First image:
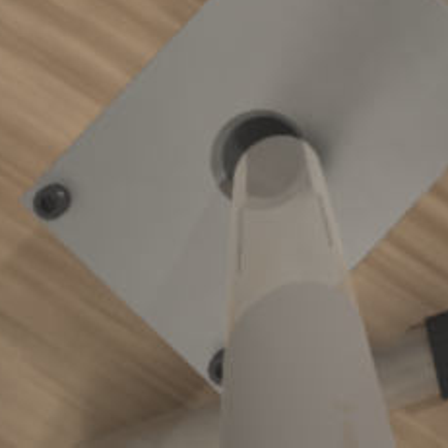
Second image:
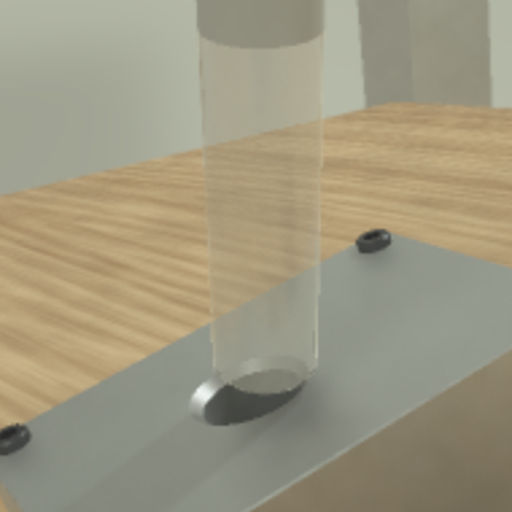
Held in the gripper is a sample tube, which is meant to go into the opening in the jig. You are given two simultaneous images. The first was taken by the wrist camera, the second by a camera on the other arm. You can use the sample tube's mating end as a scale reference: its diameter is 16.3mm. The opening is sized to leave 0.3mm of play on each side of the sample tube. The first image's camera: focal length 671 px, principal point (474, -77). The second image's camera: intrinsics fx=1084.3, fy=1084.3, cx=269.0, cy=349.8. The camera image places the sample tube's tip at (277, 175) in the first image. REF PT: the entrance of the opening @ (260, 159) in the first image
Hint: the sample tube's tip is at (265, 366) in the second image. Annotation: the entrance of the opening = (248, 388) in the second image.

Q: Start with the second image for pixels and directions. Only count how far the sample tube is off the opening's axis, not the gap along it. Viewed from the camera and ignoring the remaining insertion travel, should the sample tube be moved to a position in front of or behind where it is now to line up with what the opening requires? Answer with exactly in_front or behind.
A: behind
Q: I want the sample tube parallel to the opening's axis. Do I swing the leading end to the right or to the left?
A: Right
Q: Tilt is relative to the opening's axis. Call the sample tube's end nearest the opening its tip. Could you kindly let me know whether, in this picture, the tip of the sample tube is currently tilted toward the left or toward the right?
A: The tip is tilted toward the left.
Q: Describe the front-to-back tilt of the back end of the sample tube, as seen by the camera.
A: Leaning toward the camera
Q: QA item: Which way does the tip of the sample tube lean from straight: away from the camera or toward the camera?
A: The tip leans 11° away from the camera.
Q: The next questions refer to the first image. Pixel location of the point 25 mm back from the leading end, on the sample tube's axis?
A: (284, 235)
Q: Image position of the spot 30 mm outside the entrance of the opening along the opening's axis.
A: (199, 225)
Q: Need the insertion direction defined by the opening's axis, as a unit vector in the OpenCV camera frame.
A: [0.00, 0.01, 1.00]
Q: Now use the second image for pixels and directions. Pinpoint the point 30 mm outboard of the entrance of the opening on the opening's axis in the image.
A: (185, 221)
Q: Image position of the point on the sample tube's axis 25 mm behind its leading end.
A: (263, 224)
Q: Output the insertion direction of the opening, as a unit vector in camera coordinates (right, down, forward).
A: [0.31, 0.85, 0.44]
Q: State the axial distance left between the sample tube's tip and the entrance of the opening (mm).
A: 5
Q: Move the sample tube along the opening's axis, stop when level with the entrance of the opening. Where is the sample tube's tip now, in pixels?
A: (274, 390)
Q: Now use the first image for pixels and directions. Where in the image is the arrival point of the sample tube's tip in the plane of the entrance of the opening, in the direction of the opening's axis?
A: (284, 166)
